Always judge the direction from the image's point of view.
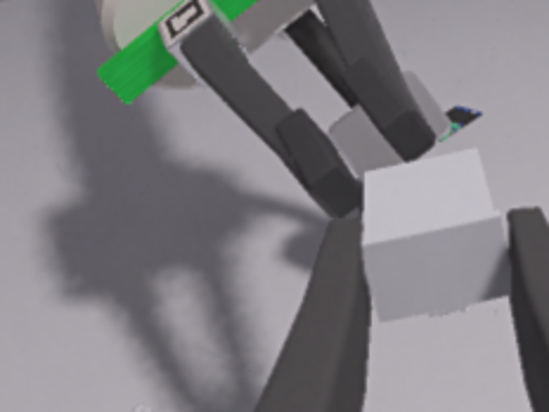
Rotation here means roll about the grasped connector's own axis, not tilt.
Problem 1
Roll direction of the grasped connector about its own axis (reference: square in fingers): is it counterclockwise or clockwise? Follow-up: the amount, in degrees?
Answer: 9° counterclockwise
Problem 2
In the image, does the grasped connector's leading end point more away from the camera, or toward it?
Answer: Away
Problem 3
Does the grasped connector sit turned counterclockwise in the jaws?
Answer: Yes
